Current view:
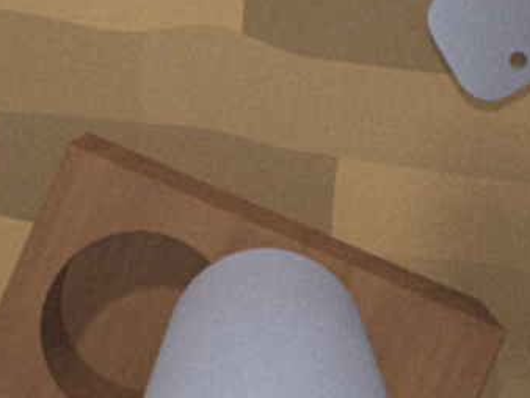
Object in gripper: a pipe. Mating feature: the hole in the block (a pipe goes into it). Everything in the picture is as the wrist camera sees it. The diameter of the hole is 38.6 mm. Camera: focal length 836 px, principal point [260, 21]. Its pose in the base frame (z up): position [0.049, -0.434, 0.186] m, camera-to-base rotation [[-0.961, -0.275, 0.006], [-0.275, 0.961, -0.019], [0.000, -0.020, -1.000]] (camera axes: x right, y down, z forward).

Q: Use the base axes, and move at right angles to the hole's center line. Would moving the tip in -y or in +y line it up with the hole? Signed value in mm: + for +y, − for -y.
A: 4.8
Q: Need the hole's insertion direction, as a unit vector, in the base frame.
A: [0.00, 0.00, -1.00]
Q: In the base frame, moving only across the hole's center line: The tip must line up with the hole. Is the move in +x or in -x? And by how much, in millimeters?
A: 24.6 mm +x
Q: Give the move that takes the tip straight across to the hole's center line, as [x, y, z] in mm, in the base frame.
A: [24.6, 4.8, 0.0]
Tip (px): [265, 348]
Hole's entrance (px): [138, 329]
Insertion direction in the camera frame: [0.00, 0.02, 1.00]
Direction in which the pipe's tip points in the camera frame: [0.01, 0.03, 1.00]
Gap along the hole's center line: 4.5 mm
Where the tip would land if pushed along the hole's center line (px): [265, 340]
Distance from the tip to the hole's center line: 25.1 mm
